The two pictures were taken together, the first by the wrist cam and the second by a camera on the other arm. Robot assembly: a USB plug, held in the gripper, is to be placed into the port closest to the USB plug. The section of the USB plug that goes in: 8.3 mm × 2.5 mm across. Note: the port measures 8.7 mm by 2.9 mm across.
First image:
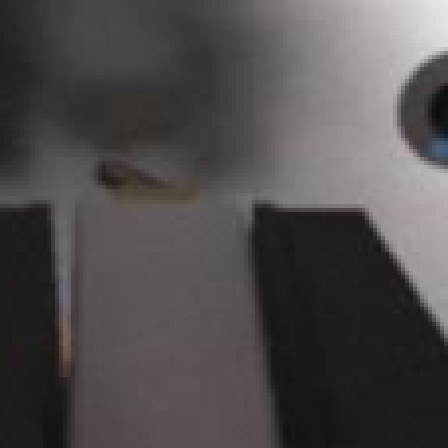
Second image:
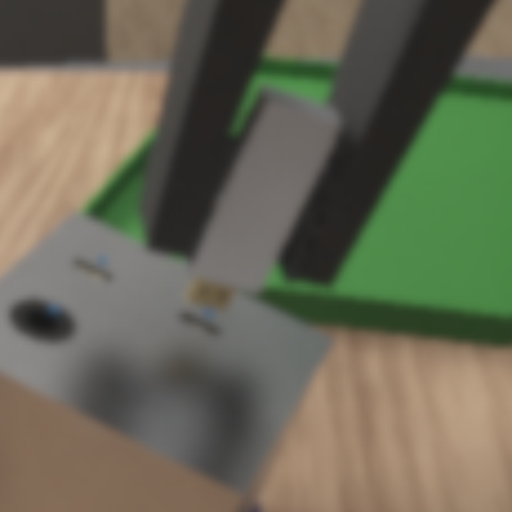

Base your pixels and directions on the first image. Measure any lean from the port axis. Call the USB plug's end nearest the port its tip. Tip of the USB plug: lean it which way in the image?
Left
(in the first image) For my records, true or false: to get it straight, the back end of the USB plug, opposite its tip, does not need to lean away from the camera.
True
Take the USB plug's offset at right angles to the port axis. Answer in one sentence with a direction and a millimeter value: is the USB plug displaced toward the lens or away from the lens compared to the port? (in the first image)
It is displaced 1.6 mm toward the lens.
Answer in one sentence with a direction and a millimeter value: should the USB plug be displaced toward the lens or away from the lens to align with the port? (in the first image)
It should be displaced 1.6 mm away from the lens.
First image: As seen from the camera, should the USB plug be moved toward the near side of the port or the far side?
far
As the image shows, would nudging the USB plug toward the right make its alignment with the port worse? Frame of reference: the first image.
Yes
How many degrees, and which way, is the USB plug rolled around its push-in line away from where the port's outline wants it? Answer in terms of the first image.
28° counterclockwise.
